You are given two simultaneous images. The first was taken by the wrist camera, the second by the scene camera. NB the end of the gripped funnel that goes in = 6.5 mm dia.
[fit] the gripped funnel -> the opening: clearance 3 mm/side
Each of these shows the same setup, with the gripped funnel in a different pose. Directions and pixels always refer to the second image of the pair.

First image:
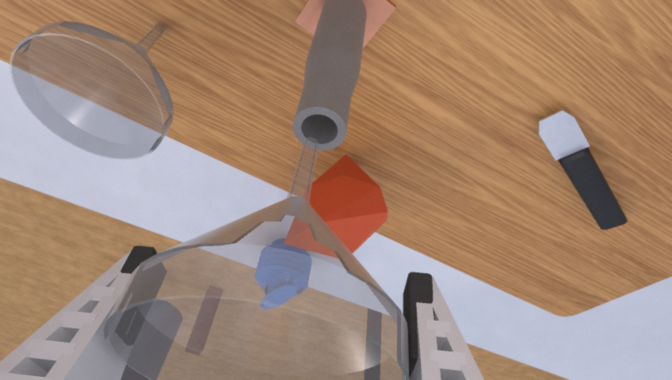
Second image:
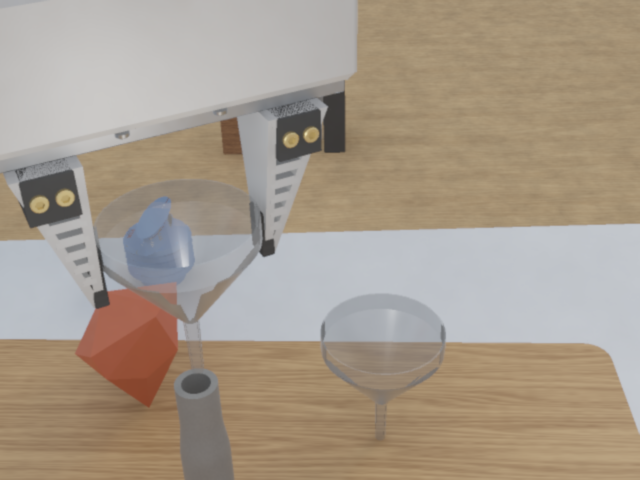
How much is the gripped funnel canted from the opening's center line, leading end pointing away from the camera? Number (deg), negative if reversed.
0
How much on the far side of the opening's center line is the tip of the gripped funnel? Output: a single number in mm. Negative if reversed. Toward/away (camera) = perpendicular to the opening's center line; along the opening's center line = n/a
2.0
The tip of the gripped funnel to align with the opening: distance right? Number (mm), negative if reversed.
-1.6
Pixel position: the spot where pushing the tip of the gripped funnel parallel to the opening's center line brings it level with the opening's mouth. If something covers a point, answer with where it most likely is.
(199, 379)
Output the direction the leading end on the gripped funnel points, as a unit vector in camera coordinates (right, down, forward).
[0.02, 0.83, 0.56]
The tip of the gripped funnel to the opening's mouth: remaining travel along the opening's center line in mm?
5.7 mm

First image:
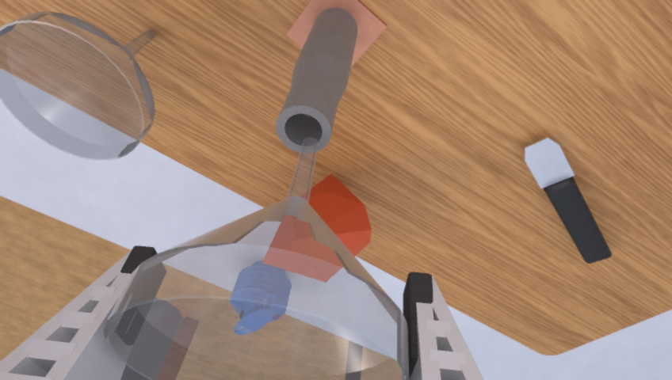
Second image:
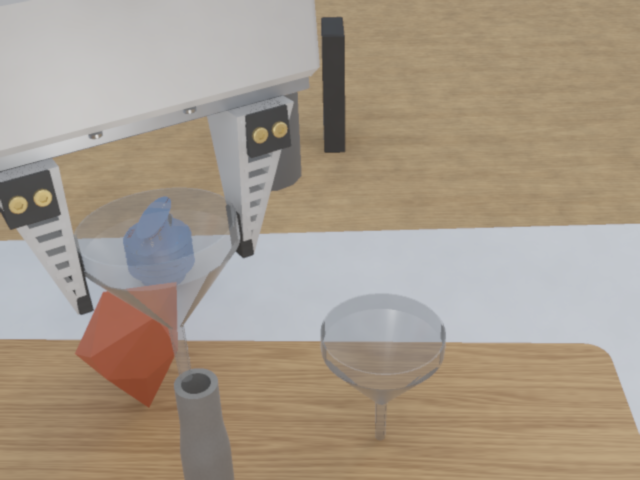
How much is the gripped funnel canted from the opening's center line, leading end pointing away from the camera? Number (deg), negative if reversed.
-5
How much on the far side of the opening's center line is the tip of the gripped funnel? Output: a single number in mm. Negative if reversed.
3.1
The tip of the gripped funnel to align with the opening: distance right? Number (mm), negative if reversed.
3.6
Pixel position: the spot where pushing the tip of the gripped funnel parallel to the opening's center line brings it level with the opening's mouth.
(186, 379)
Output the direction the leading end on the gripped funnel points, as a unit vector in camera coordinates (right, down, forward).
[0.08, 0.86, 0.50]
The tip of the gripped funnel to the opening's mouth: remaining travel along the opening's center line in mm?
1.1 mm

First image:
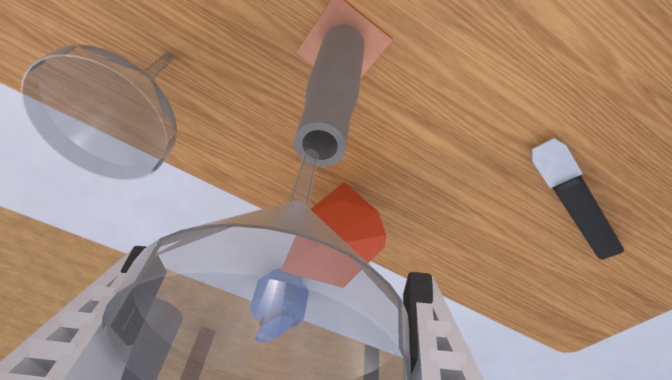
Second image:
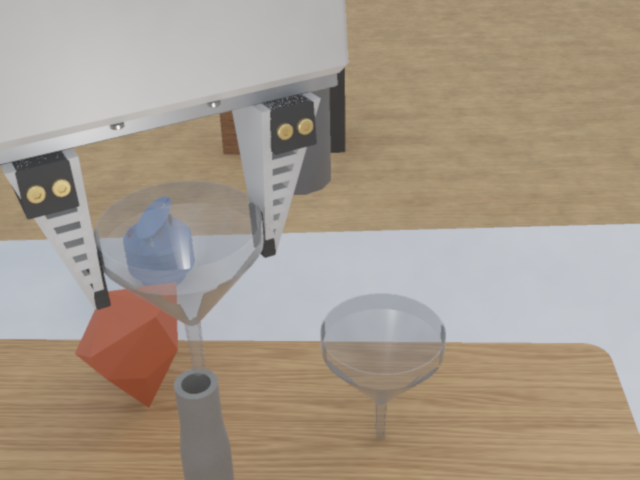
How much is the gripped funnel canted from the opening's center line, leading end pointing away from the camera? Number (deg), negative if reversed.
0
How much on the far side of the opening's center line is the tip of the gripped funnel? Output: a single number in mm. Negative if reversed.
1.4
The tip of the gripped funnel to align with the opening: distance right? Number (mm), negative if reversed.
-2.1
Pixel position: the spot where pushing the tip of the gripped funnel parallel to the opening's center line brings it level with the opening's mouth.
(200, 380)
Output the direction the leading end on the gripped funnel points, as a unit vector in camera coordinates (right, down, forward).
[0.02, 0.83, 0.56]
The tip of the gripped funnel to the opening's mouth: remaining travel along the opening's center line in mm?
5.2 mm
